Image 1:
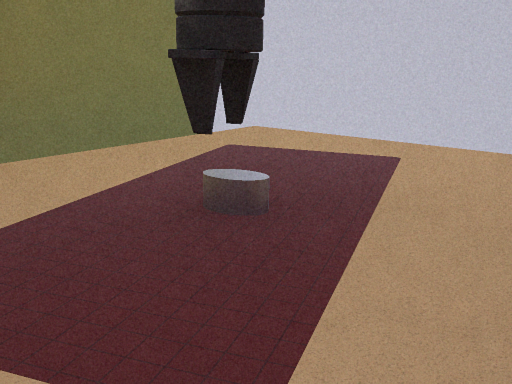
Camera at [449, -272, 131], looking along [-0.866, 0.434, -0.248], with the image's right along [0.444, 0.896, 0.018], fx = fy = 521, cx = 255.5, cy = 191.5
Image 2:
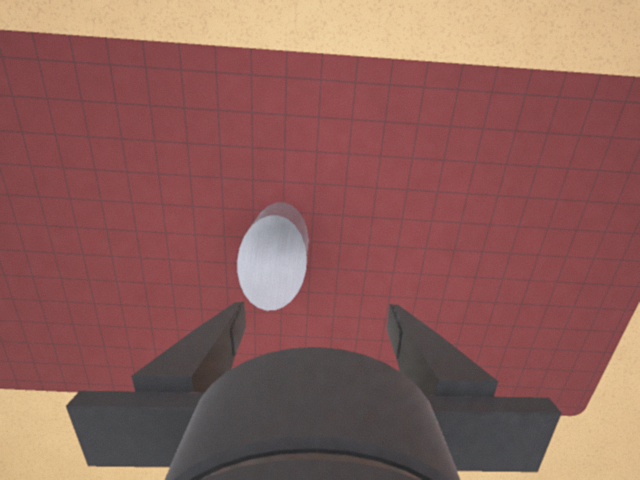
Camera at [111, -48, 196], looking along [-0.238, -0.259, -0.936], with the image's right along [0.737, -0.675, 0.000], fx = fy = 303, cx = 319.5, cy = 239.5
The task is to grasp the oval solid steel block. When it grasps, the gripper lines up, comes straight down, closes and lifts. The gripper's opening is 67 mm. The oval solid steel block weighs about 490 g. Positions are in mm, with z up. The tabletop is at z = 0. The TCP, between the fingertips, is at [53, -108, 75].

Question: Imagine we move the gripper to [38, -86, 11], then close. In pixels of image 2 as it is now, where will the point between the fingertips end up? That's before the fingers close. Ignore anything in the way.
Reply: [278, 251]

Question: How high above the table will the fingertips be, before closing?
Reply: 11 mm

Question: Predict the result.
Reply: It's held firmly, and lifts cleanly.
